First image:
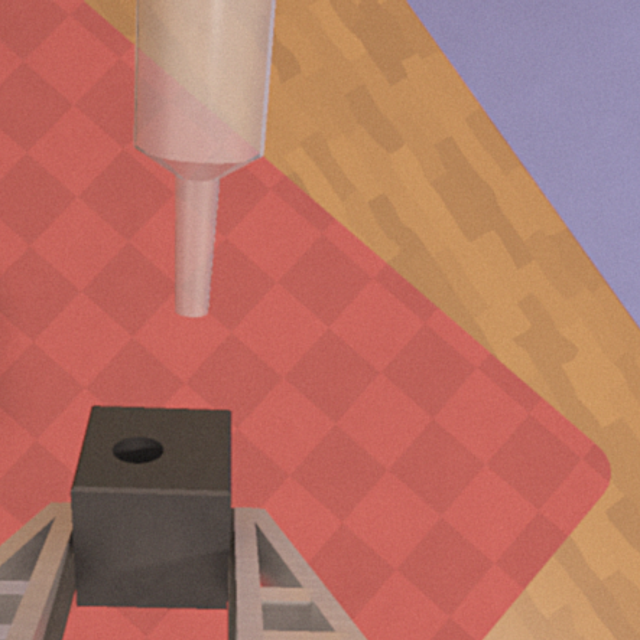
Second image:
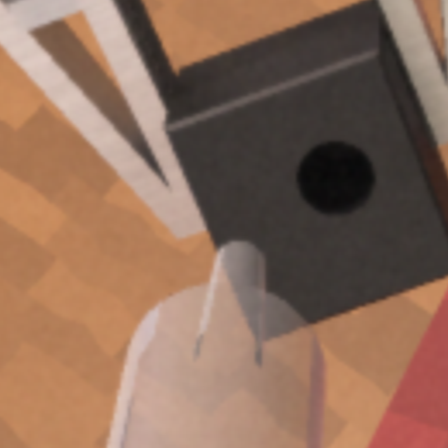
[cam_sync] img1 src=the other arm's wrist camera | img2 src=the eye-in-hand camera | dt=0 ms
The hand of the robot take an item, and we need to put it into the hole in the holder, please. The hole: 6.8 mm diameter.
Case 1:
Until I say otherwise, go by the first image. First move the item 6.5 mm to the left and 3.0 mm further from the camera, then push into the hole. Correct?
No. Tilt the item's tail end 3° nearer to the camera, pivoting on its leading end. Then make that move, and guide it straight in.
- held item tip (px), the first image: (191, 311)
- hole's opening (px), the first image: (138, 450)
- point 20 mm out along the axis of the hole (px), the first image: (136, 309)
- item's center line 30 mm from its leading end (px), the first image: (204, 41)
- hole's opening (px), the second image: (336, 178)
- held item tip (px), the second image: (240, 264)
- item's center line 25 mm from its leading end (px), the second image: (220, 413)
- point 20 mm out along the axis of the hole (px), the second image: (331, 259)
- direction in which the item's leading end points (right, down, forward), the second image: [-0.01, -0.47, 0.88]
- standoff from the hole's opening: 21.2 mm
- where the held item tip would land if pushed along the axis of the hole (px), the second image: (253, 178)
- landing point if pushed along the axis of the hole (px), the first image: (188, 462)
